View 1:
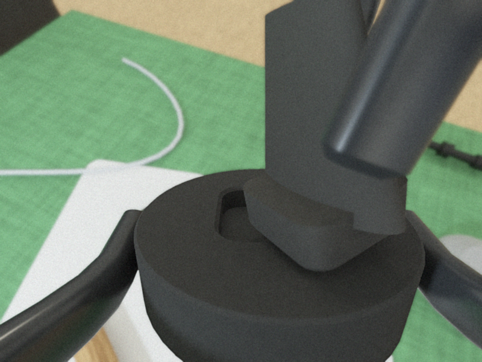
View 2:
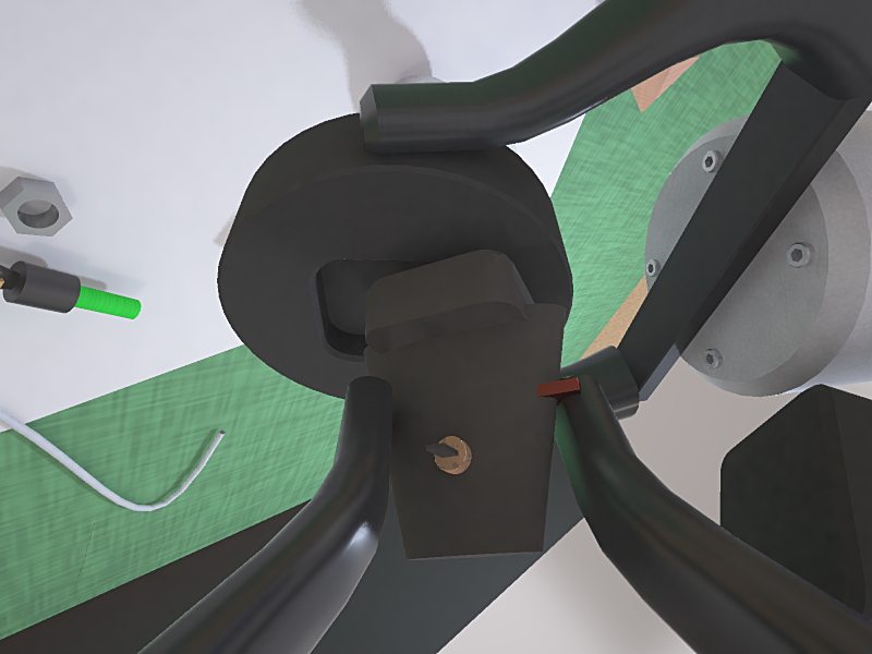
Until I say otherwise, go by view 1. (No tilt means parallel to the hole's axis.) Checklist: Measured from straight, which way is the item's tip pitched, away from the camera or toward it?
The tip is pitched 4° away from the camera.
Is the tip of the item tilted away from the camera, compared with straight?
Yes
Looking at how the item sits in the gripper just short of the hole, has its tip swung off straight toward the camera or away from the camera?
Its tip has swung 4° away from the camera.
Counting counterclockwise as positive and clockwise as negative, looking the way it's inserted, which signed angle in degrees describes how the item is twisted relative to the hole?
28°
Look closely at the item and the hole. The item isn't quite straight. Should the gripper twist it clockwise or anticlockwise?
clockwise
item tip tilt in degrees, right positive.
11
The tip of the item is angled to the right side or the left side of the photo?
It is angled to the right side.
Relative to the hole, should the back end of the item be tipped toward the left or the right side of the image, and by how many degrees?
Toward the right side, 11 degrees
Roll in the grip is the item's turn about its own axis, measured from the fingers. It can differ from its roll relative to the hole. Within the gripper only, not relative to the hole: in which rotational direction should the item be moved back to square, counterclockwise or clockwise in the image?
Clockwise
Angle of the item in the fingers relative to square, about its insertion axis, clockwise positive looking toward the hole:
-26°
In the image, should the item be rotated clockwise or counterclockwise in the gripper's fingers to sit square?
clockwise
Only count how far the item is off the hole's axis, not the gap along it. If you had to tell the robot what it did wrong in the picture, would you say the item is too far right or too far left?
I'd say it's too far right.
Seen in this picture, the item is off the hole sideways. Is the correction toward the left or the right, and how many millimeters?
Toward the left, 12 mm
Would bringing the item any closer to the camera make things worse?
Yes
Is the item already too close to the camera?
Yes
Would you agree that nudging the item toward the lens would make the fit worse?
Yes
